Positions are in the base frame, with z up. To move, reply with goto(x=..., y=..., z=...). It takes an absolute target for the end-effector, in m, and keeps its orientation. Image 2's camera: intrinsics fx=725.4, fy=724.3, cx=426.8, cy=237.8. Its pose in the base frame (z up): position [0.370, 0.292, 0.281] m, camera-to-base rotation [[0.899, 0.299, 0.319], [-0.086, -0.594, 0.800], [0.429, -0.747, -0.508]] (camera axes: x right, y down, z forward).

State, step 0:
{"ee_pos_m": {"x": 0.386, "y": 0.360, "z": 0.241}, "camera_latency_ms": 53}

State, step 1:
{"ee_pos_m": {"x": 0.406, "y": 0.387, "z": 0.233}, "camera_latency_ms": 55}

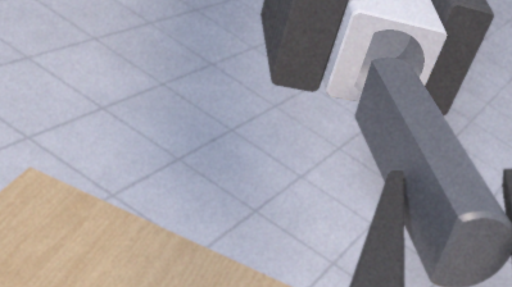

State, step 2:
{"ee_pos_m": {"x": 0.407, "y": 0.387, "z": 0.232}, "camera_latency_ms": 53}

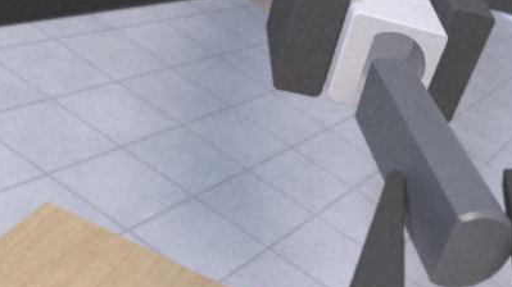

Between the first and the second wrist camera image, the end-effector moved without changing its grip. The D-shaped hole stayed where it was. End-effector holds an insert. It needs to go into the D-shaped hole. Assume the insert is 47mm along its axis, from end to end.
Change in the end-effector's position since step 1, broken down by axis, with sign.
{"x": 0.001, "y": 0.000, "z": -0.001}
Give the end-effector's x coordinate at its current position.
0.407
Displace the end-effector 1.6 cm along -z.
goto(x=0.407, y=0.387, z=0.216)
